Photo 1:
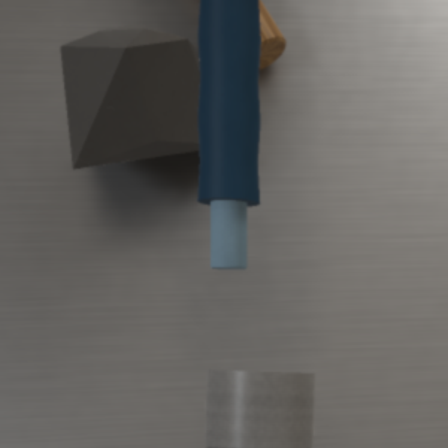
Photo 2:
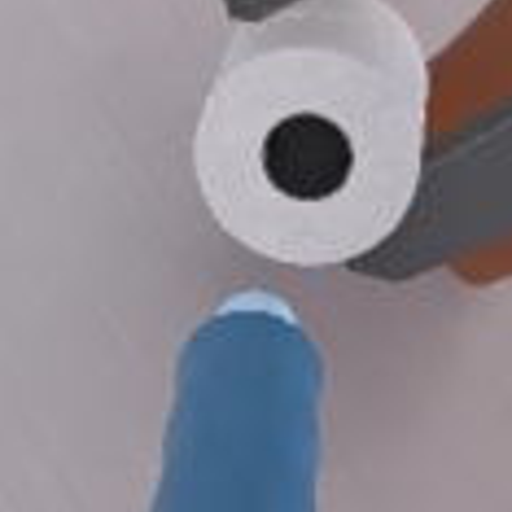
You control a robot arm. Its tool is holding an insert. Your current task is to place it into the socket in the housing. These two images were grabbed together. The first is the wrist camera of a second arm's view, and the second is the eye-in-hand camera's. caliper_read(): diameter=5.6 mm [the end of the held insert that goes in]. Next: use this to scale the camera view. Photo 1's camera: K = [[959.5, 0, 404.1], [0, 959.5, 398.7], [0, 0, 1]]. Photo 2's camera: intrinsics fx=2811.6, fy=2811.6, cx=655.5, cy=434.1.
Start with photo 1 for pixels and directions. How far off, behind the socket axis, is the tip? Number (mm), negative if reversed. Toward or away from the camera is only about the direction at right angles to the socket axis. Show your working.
Photo 1: tip at [228, 268], socket at [261, 371]
Photo 2: tip at [255, 329], socket at [307, 157]
Let g be the gap along the axis, d the offset away from photo 1's camera, and s the offset to the right in photo 1
s ≈ -5.4 mm
In photo 1 it looks 15.8 mm out along the axis: 1.0 g - 0.01 d = 15.8
In photo 2 it looks -0.8 mm across the axis (right is positive): -0.72 d - 0.69 s = -0.8
Solving: g = 15.9 mm, d = 6.3 mm
Answer: 6.3

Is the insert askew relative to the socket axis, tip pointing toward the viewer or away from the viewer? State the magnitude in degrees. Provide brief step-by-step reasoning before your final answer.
Tip at [228, 268]
30 mm back along its center line: [229, 71]
If it were straight, that would be at [234, 73]
The difference has a component of 2.1 px toward the viewer
At about 2.04 px/mm, that's 2.1 / 2.04 = 1.0 mm
Its back end leans asin(1.0 / 30) = 2° that way, so its tip points away from the viewer
Answer: 2° away

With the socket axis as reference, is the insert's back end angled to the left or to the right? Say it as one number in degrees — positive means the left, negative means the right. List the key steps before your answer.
Tip at [228, 268]
30 mm back along its center line: [229, 71]
If it were straight, that would be at [234, 73]
The difference has a component of 5.0 px to the left
At about 6.63 px/mm, that's 5.0 / 6.63 = 0.8 mm
Its back end leans asin(0.8 / 30) = 2° that way, so its tip points to the right
Answer: 2
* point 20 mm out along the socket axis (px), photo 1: [265, 237]
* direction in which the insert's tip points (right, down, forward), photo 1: [-0.01, 1.00, 0.06]
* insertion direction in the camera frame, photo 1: [-0.03, 1.00, 0.02]
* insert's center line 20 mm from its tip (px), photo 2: [243, 434]
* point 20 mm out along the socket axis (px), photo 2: [288, 236]
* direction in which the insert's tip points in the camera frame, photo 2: [-0.10, -0.36, 0.93]
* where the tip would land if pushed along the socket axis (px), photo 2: [272, 260]
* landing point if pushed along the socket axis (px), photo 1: [225, 370]
